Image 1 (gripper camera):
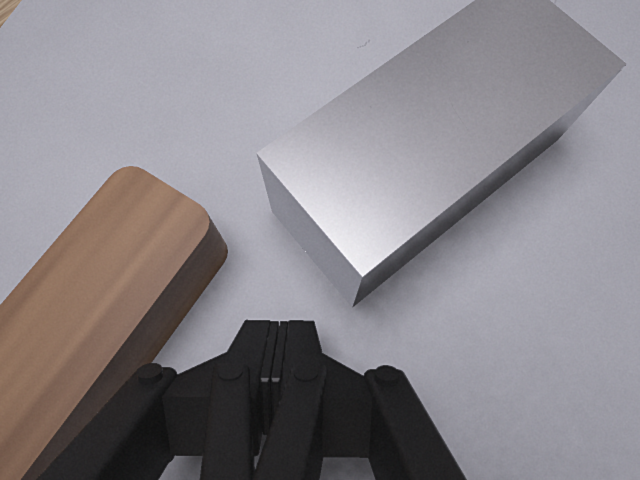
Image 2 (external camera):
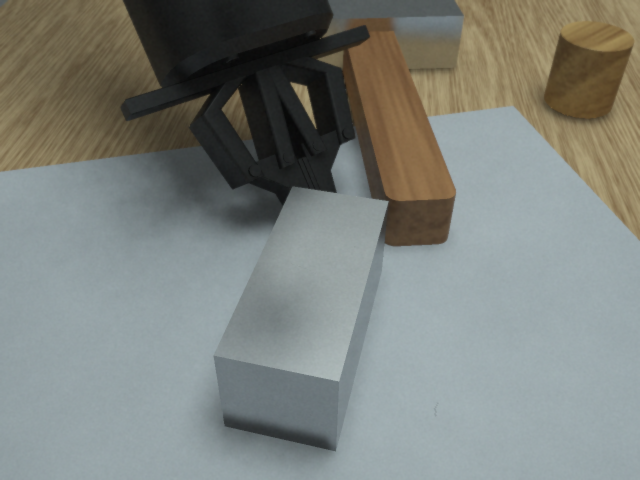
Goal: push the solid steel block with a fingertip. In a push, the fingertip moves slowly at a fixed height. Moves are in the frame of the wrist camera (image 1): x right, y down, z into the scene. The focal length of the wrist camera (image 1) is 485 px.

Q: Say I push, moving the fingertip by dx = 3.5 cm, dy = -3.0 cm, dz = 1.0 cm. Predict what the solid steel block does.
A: It slides, and turns counterclockwise by about 20° (seen from above).
